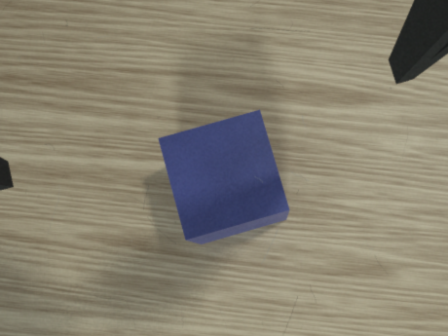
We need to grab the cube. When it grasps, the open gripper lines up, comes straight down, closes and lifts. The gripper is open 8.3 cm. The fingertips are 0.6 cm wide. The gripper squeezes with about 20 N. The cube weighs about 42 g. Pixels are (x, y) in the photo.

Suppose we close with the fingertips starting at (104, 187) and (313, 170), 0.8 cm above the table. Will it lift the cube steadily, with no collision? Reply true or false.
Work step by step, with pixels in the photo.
Way in: clear.
The fingers overlap it by 2.8 cm from their tips.
Width at the pads: 3.8 cm
Once gripped, the pads press on it about 10° from head-on.
Weight: about 42 g
Center of mass: (228, 182), 0.4 cm horizontally from the middle of where it's gripped
The pads can hold that.
Answer: true
